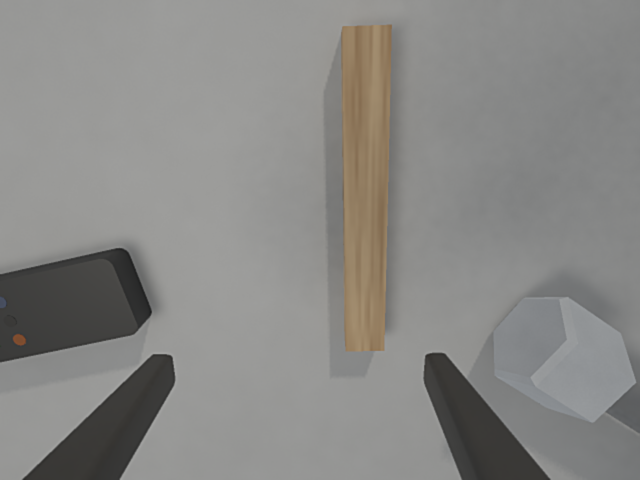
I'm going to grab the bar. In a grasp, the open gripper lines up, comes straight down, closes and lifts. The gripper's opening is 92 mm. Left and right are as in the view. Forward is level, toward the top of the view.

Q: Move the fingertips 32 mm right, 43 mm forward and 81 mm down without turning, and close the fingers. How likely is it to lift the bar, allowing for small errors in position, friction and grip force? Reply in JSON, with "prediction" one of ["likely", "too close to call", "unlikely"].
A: {"prediction": "likely"}

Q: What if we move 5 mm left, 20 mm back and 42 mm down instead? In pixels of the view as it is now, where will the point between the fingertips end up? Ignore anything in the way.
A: [295, 351]

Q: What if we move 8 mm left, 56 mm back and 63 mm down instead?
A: [292, 385]

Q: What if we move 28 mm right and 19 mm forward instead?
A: [376, 322]

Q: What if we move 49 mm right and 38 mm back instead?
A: [424, 451]
